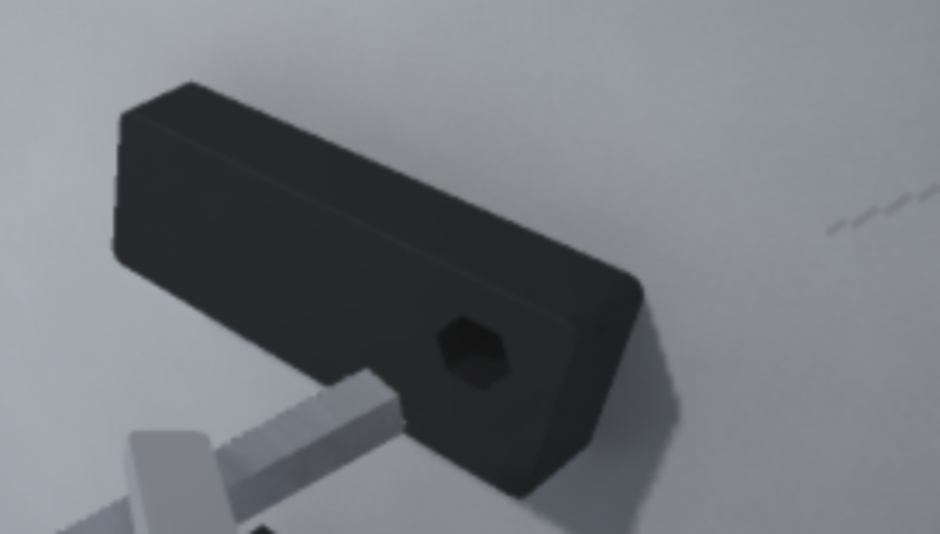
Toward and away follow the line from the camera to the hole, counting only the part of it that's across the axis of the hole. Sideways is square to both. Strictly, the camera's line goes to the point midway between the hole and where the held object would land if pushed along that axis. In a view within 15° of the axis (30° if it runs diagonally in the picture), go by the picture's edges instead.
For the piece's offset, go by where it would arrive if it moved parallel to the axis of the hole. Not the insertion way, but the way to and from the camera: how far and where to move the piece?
2.8 mm farther from the camera
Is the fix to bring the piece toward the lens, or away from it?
Away from the lens, 2.8 mm.
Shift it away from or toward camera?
Away
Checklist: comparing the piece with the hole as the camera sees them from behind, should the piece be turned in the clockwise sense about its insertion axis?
No
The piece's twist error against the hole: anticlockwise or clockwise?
The twist error is clockwise.
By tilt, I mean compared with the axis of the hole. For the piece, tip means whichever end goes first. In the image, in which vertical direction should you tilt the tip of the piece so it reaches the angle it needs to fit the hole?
Up
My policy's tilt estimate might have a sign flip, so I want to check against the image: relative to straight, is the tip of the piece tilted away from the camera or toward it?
The tip is tilted toward the camera.
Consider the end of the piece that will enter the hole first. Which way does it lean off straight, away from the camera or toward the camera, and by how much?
Toward the camera, 8.8°
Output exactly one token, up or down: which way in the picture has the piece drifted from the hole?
up
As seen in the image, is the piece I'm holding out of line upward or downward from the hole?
upward
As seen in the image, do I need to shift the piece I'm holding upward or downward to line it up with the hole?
downward
